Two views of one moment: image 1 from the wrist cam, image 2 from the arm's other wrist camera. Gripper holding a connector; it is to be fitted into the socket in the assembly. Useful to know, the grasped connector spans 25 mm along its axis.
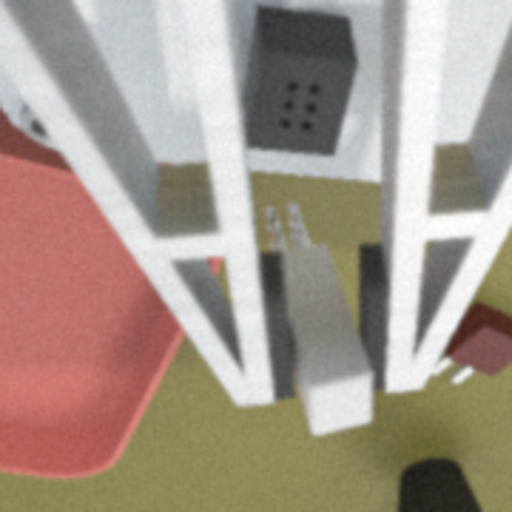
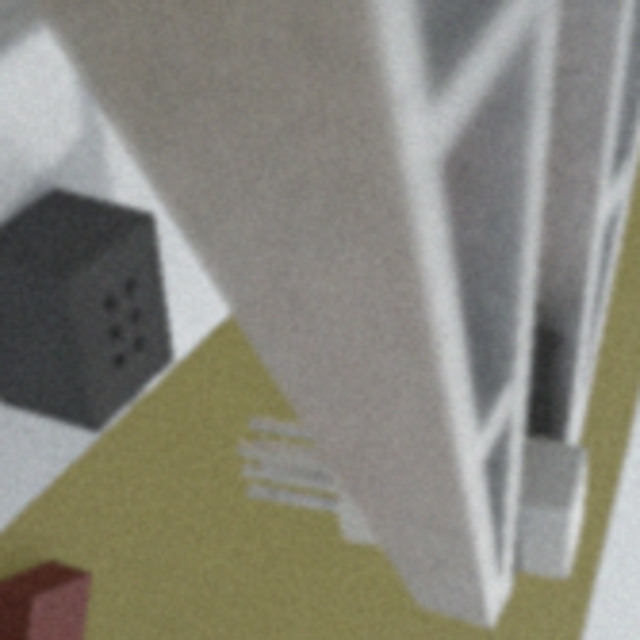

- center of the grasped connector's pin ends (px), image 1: (282, 223)
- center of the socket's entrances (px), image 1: (299, 107)
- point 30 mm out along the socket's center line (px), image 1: (324, 307)
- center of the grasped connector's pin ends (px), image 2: (250, 457)
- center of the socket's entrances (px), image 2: (126, 323)
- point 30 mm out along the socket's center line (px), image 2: (498, 430)
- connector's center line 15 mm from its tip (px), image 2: (441, 490)
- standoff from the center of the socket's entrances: 11 mm
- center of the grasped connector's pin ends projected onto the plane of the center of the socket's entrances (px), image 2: (129, 420)
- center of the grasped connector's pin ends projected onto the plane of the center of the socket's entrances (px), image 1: (276, 160)
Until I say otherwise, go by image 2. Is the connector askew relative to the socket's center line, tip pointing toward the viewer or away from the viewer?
toward
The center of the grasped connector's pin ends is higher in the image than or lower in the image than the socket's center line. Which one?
lower
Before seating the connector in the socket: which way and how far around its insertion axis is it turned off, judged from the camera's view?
counterclockwise 12°
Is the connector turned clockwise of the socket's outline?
No.
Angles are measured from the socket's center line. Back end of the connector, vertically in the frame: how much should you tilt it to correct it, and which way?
7°, down
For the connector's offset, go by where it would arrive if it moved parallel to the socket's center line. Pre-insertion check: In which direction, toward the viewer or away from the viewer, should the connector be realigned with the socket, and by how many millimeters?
Toward the viewer, 4 mm
